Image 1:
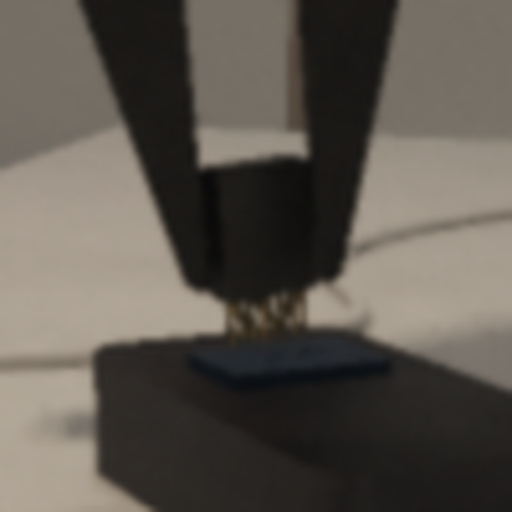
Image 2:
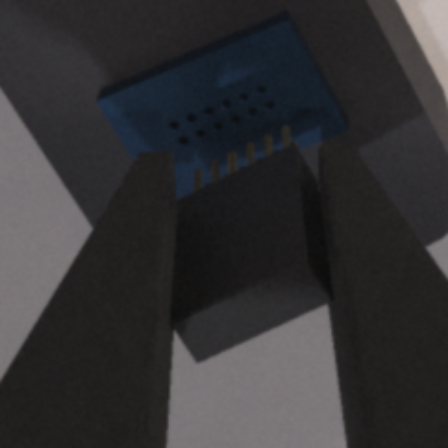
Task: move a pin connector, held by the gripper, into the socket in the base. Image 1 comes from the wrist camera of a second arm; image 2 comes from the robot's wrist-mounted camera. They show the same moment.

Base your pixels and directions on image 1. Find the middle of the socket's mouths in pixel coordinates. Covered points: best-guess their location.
[288, 355]
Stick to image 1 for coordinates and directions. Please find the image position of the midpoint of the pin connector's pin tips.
[268, 335]
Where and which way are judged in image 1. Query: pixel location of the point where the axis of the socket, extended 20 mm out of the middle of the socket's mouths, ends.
[290, 231]
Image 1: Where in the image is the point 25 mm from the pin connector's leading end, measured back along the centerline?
[256, 183]
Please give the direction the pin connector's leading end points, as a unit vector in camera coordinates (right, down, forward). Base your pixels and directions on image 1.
[0.05, 0.94, 0.34]
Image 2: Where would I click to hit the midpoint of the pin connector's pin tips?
[246, 157]
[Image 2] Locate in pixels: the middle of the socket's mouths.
[221, 116]
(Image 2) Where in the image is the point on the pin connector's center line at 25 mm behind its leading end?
[250, 290]
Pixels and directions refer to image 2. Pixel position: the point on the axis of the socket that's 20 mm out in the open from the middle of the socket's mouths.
[206, 218]
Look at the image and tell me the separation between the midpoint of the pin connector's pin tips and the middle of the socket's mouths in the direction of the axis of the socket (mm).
2.2 mm
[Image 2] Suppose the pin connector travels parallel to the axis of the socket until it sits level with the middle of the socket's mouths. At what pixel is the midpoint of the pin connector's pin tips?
[247, 147]
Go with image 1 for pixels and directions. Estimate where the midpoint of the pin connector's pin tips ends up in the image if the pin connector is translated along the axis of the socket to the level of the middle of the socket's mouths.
[267, 348]
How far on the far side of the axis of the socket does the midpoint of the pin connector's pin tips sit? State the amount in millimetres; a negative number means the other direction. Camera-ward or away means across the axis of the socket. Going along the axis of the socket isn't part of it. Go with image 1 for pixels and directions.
4.6
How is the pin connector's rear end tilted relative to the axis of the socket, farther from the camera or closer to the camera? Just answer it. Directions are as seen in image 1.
Closer
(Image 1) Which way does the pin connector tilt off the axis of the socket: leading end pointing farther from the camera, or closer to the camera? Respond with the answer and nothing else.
Farther
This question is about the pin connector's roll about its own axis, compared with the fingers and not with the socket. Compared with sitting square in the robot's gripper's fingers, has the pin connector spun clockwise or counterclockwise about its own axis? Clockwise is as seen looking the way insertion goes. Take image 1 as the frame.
Counterclockwise
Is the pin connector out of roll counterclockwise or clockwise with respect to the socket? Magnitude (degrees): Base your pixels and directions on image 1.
Counterclockwise, 1.0 degrees
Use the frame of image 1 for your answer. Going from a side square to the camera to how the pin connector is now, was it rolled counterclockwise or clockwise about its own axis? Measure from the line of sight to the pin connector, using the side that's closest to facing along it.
Counterclockwise
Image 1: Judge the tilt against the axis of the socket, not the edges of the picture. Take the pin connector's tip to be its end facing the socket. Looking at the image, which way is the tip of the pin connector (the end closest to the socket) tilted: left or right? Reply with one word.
right
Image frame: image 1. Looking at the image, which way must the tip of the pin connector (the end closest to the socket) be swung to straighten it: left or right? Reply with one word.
left
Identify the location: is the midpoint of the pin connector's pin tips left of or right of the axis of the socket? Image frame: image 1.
Left
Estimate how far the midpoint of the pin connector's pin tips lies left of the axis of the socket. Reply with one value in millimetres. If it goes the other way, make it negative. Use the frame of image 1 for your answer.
3.4
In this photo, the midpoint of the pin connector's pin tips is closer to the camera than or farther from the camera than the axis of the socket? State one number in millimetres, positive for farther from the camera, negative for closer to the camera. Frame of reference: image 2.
4.2
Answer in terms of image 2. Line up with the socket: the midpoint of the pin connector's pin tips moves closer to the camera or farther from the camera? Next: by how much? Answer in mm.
Closer, 4.2 mm
